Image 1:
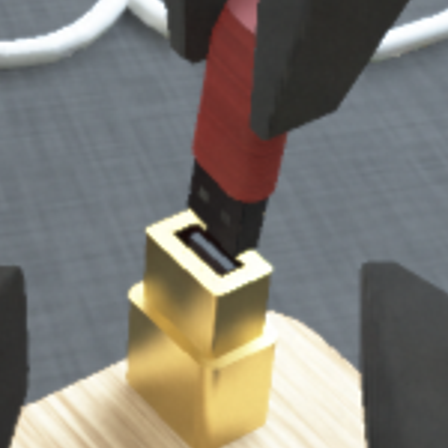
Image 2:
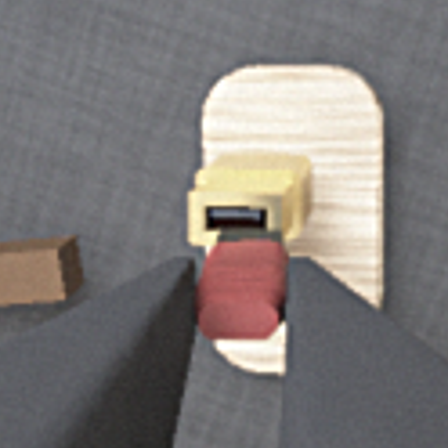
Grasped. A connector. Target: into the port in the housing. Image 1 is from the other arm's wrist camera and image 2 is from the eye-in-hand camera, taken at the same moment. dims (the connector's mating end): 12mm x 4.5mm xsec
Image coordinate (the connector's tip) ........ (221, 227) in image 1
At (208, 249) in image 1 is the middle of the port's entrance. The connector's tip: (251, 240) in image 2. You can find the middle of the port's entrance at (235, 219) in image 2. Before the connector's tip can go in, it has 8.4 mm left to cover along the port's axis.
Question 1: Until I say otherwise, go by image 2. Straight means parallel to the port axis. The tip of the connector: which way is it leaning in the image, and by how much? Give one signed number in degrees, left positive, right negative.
9°

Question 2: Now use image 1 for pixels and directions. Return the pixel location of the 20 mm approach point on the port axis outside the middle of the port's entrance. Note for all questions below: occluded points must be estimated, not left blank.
(217, 142)

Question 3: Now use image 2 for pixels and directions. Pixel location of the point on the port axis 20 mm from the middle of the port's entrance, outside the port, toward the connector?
(210, 247)

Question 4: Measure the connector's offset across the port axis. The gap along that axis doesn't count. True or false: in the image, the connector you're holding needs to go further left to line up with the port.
True

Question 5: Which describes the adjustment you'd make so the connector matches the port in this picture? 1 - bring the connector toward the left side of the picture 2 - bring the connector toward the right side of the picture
1

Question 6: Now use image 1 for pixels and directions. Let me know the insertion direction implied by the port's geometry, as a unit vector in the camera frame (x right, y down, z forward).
[-0.10, 0.83, 0.56]

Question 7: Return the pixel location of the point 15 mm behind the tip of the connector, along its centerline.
(236, 154)

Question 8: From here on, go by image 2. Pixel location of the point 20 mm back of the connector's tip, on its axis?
(245, 276)

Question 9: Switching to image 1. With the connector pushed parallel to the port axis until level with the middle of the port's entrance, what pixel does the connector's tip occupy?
(217, 271)

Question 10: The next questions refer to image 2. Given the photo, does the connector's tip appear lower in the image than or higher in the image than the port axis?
Lower

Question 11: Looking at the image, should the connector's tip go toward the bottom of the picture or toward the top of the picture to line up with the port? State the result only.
Up

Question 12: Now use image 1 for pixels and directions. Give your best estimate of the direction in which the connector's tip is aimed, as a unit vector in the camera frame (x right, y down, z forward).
[-0.17, 0.74, 0.65]

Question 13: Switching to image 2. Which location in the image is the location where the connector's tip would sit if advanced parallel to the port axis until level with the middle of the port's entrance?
(259, 229)

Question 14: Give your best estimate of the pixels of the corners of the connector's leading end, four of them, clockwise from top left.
(218, 229), (283, 228), (283, 252), (219, 252)

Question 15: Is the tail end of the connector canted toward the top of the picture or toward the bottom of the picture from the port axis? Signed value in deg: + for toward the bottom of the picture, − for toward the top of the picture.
1

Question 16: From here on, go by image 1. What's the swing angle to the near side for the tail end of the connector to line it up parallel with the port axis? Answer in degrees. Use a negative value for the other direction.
-7

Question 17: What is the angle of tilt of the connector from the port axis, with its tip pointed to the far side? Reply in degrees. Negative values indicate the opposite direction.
7
